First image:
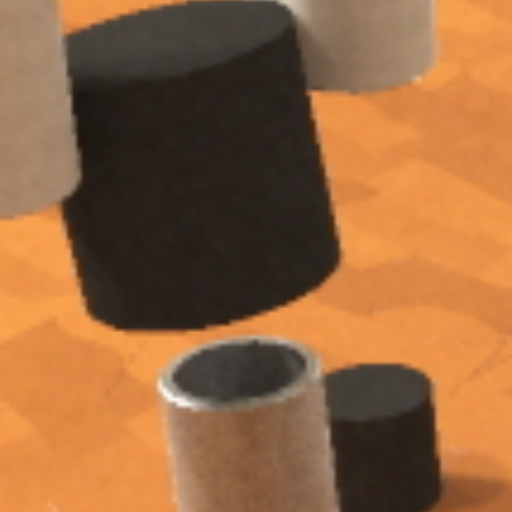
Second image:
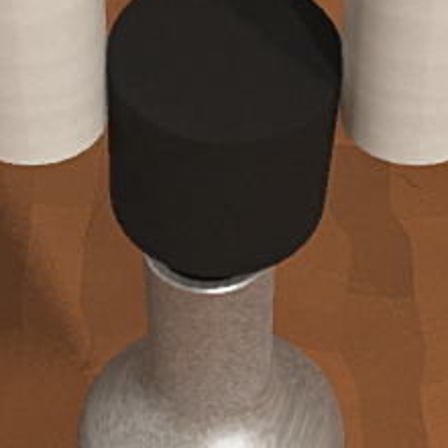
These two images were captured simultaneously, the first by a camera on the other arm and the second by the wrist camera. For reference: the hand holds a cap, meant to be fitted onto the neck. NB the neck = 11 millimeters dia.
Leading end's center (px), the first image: (214, 282)
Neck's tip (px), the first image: (239, 370)
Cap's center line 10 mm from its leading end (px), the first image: (180, 135)
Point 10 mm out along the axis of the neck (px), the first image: (220, 229)
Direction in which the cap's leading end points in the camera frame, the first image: [0.18, 0.84, 0.52]
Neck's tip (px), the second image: (209, 241)
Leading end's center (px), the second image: (217, 191)
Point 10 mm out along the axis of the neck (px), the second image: (208, 154)
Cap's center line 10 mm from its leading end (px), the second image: (222, 108)
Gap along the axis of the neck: 6.4 mm
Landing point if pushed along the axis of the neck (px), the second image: (217, 245)
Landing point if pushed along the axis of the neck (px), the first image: (226, 371)
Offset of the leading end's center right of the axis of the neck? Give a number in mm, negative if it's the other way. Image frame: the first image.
-0.9
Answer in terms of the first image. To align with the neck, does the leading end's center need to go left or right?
Right
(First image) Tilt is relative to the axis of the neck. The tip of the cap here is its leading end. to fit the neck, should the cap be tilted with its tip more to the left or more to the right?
left
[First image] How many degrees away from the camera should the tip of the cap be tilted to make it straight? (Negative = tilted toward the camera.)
4°
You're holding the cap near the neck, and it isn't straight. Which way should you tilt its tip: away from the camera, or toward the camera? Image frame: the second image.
toward
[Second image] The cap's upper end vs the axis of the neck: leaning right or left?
Right
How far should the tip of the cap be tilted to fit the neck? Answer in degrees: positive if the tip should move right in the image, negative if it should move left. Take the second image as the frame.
+2°
